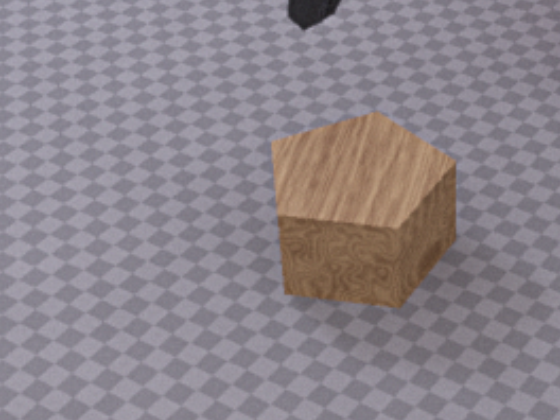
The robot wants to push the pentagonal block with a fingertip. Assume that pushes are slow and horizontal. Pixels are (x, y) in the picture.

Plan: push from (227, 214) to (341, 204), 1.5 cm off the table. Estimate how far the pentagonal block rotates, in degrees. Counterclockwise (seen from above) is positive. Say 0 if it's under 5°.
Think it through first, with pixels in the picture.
In the picture, it goes mostly right.
The center of mass is at (357, 209). Projected to the push's height, it's at (358, 221).
The push's line passes above the center of mass.
Pushing right, above the center of mass, turns it clockwise.
Answer: -25
